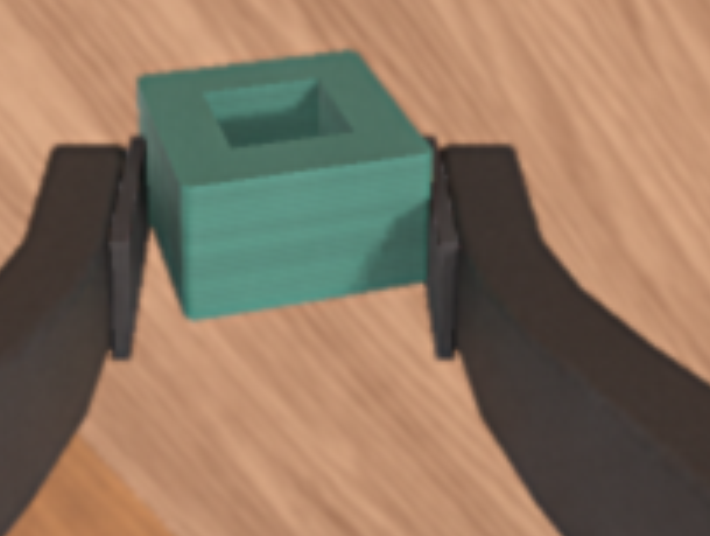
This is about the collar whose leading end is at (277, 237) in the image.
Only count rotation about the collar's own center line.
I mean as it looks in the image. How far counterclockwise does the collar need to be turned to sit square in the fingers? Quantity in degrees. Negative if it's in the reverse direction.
-15

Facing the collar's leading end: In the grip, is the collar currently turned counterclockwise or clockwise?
Clockwise

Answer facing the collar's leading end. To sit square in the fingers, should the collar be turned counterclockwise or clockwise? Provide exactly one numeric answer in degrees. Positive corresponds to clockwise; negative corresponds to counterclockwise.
-15

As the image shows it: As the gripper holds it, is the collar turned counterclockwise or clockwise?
Counterclockwise
